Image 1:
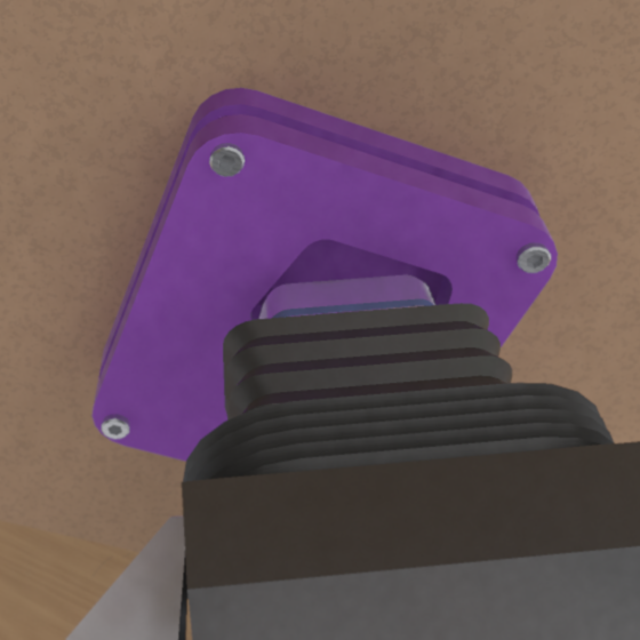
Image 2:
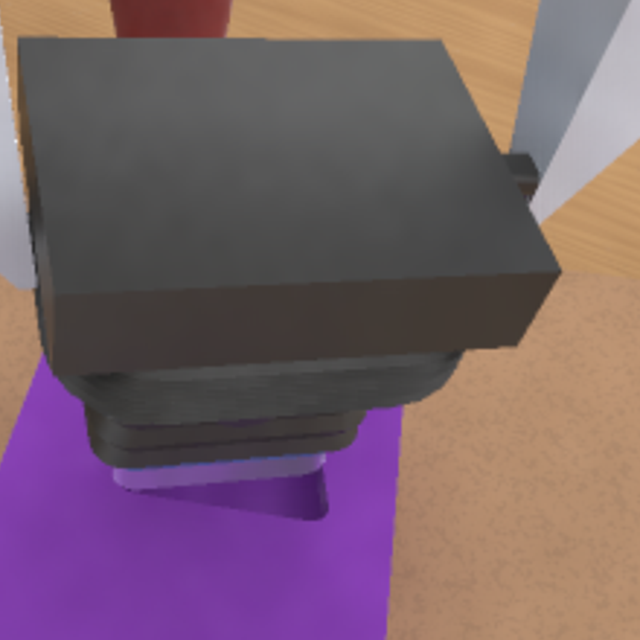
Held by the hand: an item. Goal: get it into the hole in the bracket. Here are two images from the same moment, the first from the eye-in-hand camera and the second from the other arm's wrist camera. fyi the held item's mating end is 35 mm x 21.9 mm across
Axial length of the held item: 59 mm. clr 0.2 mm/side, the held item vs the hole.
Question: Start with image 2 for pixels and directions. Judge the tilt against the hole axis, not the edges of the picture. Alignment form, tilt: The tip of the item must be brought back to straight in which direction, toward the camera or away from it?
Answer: The tip must be brought back 3° toward the camera.

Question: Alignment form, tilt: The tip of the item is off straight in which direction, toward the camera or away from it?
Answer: The tip is off straight by 3° away from the camera.

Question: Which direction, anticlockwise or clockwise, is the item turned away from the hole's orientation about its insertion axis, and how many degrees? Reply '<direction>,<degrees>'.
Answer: anticlockwise,21

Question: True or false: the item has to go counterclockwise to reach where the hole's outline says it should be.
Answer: False.

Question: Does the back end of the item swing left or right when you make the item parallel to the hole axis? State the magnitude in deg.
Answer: 7° left
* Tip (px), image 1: (342, 324)
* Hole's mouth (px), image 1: (360, 304)
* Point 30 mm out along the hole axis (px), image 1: (382, 429)
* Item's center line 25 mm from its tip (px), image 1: (373, 440)
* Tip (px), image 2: (208, 430)
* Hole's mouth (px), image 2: (230, 454)
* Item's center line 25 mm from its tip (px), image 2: (232, 331)
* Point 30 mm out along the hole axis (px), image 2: (239, 330)
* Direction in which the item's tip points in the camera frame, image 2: [-0.13, 0.57, 0.81]
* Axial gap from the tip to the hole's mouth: 6.4 mm
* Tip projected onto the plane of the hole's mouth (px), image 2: (207, 453)
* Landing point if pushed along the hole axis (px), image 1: (339, 300)

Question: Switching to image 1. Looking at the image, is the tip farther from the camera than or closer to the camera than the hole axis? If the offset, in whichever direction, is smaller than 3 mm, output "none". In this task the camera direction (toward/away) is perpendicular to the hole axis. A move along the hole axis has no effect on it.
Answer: none
